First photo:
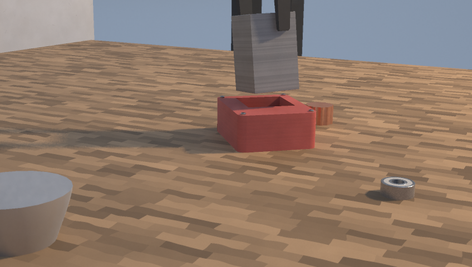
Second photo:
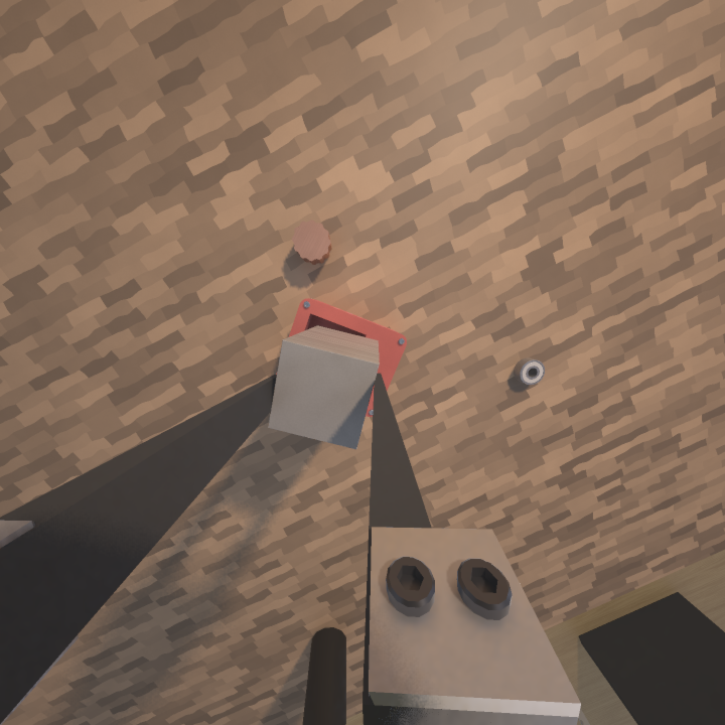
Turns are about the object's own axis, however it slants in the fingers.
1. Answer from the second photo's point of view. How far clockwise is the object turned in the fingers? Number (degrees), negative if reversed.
16
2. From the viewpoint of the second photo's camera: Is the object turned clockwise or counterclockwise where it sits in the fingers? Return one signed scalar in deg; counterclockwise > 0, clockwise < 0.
-16
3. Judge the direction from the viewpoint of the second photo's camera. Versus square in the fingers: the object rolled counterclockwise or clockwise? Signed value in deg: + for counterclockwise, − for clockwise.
-16
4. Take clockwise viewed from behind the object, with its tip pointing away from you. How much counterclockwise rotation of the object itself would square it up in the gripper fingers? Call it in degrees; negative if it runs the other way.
16
